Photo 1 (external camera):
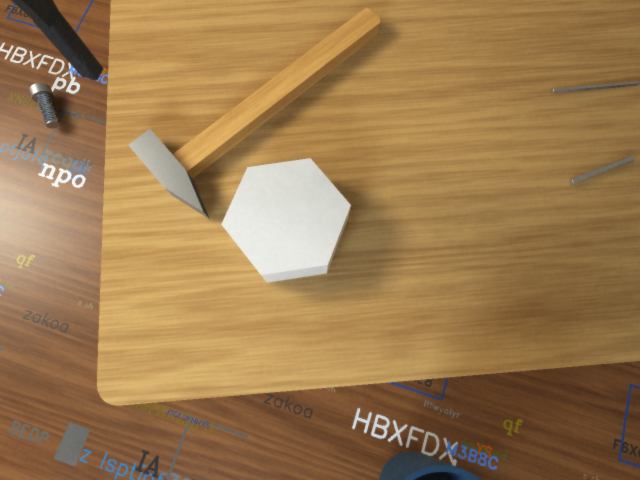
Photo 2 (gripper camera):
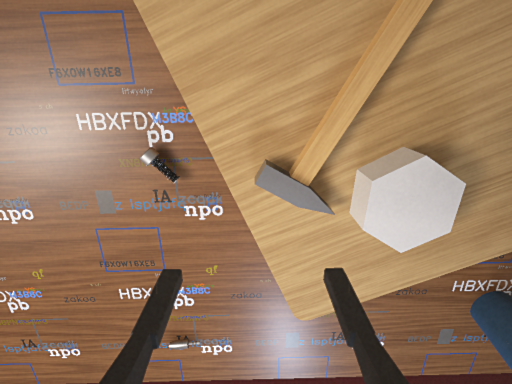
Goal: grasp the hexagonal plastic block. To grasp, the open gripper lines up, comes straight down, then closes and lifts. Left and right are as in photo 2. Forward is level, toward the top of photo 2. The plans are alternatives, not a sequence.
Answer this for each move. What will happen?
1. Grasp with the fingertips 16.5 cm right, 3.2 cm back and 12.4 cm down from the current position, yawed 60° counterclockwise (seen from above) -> It slips out as the fingers close.
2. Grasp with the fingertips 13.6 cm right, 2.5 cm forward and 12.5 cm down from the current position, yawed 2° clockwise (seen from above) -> It slips out as the fingers close.
